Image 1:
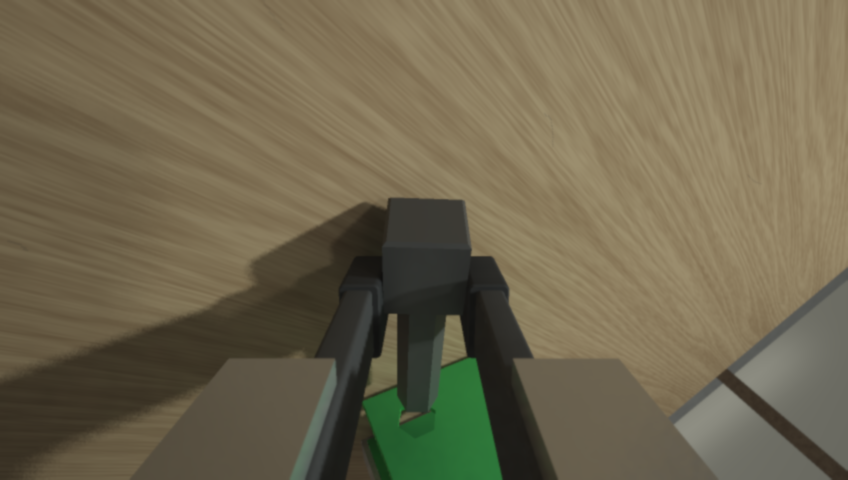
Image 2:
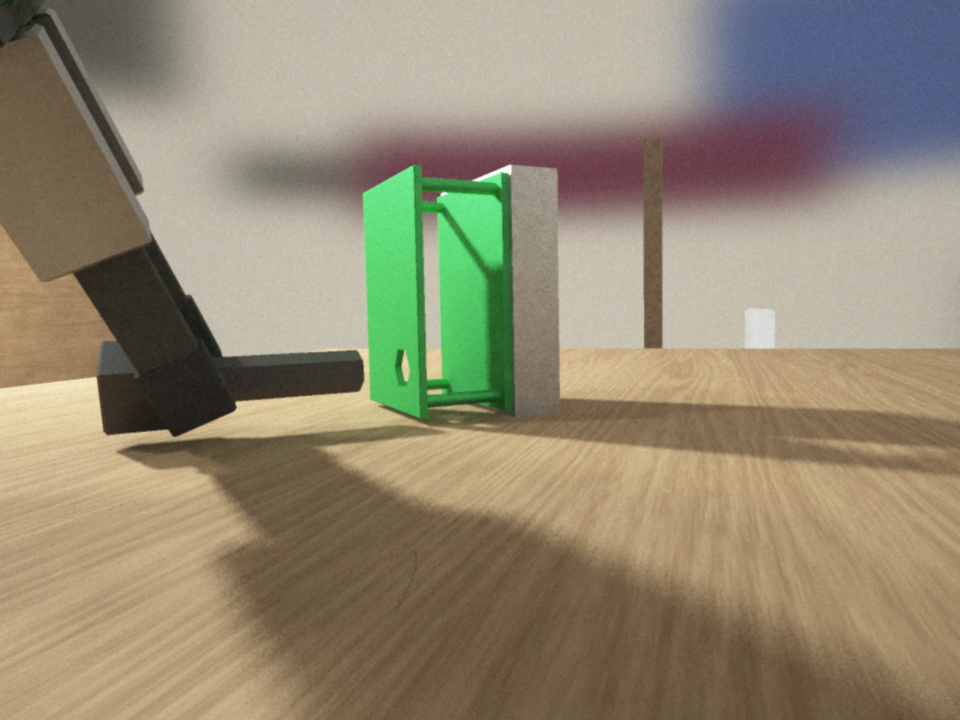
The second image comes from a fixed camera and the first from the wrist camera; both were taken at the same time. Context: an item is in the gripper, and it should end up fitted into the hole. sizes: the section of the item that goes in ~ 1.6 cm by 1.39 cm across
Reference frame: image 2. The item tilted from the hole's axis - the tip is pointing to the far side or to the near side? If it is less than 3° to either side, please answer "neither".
neither

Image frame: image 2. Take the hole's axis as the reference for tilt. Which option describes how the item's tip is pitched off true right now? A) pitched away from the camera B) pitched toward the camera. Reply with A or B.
B

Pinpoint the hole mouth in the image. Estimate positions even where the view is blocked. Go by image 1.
(417,418)

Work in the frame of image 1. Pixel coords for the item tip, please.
(417,397)

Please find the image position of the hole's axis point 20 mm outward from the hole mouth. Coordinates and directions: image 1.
(417,392)

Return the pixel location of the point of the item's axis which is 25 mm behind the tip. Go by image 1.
(419,358)

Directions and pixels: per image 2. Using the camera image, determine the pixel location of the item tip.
(360,370)

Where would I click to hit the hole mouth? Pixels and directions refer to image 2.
(401,368)

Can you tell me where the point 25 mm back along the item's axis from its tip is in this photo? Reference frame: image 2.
(292,375)

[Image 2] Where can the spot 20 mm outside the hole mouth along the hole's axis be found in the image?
(351,371)

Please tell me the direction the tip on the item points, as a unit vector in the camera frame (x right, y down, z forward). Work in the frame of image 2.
[0.91, -0.06, 0.41]

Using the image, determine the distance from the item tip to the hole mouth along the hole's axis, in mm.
16.8 mm

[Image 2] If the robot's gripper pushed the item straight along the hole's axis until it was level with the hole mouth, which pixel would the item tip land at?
(402,368)

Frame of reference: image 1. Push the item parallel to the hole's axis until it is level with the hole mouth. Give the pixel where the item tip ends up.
(416,418)
